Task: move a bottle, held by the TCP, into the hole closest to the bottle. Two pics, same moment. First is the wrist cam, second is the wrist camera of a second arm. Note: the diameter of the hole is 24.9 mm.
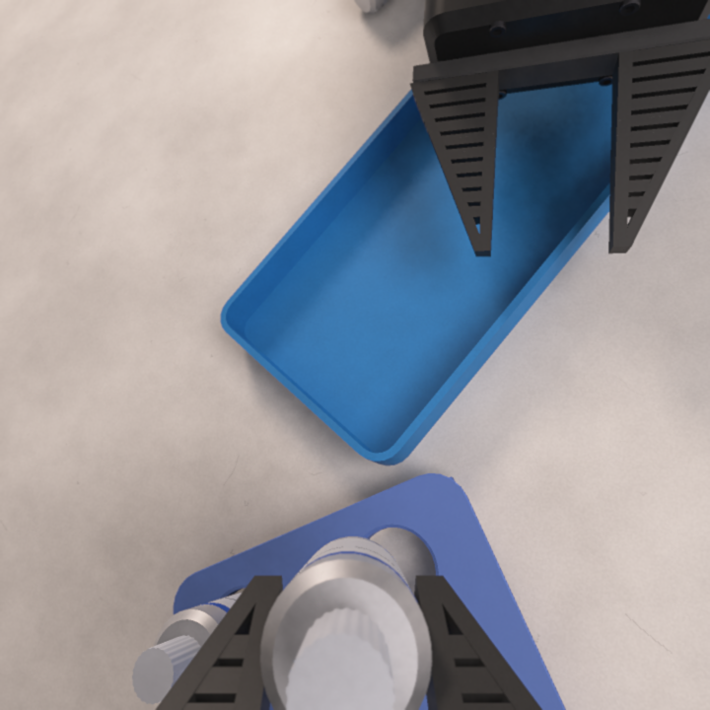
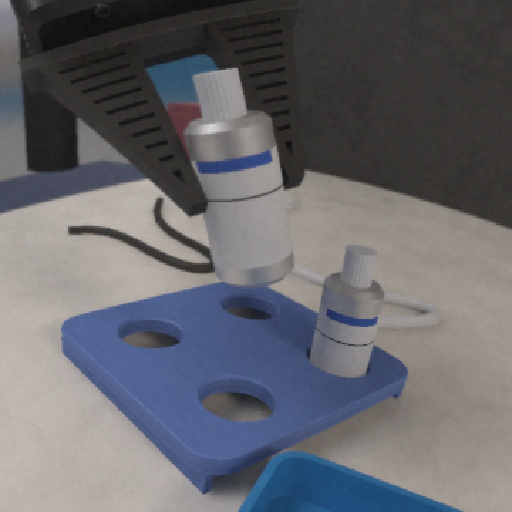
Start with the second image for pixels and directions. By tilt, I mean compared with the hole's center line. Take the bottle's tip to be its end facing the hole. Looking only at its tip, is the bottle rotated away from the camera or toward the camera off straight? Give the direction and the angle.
Away from the camera, 5°
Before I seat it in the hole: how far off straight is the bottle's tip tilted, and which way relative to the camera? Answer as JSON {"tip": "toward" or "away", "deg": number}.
{"tip": "away", "deg": 5}
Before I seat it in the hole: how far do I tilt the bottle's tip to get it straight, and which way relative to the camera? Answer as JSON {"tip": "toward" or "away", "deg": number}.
{"tip": "toward", "deg": 5}
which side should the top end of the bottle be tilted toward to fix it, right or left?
right
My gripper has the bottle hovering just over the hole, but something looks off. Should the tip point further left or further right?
Further left.
